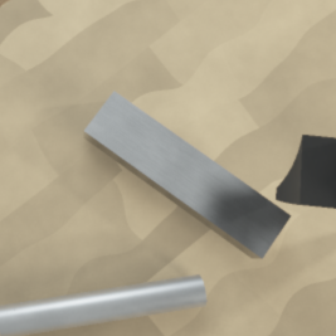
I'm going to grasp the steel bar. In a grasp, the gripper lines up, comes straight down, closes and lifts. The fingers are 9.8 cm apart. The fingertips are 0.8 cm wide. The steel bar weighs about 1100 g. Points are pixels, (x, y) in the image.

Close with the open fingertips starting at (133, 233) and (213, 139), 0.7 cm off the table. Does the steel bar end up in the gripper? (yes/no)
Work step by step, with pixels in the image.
Way in: clear.
The fingers overlap it by 1.7 cm from their tips.
Width at the pads: 3.9 cm
Once gripped, the pads press on it head-on.
Weight: about 1100 g
Center of mass: (183, 175), 0.1 cm horizontally from the middle of where it's gripped
The pads can hold that.
Answer: yes
